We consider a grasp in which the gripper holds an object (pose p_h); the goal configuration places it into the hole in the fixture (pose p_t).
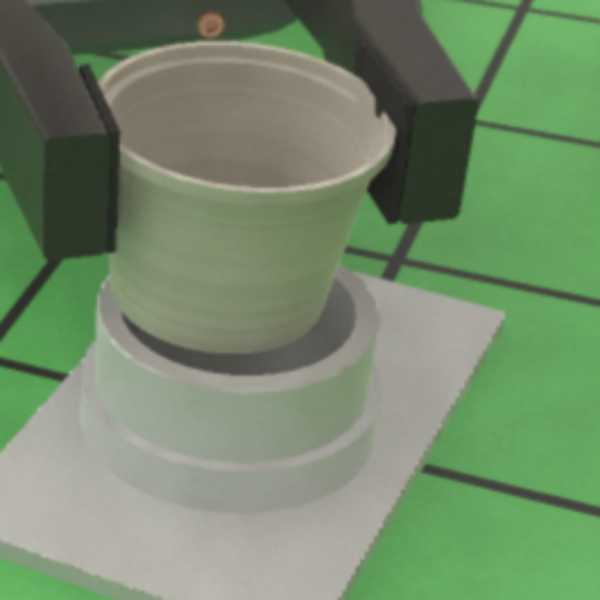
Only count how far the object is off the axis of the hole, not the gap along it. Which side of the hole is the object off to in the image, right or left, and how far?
Left, 3 mm

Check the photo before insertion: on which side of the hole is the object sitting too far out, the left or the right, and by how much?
The left, 3 mm

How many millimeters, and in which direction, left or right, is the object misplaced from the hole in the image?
3 mm, left

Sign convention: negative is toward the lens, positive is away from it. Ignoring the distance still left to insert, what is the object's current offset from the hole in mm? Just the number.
2

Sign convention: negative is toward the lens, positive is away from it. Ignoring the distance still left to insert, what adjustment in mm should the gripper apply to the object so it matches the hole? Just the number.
-2

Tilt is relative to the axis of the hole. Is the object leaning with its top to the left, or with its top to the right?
Top to the right

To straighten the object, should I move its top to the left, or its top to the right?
Top to the left

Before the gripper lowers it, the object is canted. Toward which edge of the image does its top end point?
Right
